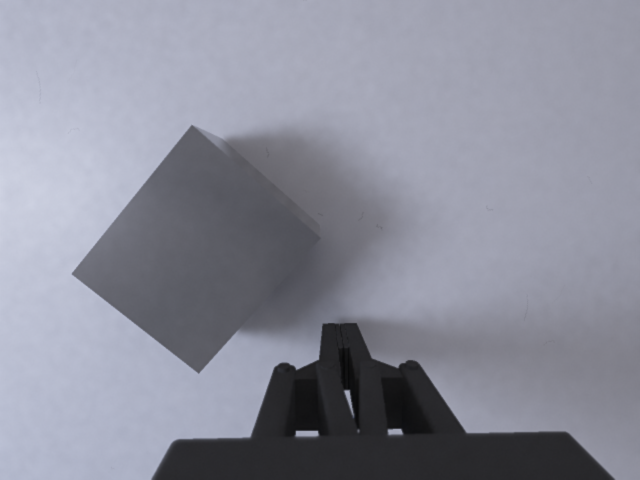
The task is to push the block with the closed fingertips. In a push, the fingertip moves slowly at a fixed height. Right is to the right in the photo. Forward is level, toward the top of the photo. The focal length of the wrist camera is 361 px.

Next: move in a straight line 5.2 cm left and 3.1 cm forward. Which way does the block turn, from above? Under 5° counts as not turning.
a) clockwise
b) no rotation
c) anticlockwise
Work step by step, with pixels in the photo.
The push goes from (339, 342) to (228, 280).
In the photo, it goes mostly left.
The center of mass is at (211, 246). Projected to the push's height, it's at (219, 241).
The push's line passes below the center of mass.
Pushing left, below the center of mass, turns it clockwise.
Answer: a

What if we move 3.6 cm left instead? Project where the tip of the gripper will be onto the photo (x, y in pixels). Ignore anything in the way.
(265, 342)

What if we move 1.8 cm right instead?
(376, 343)
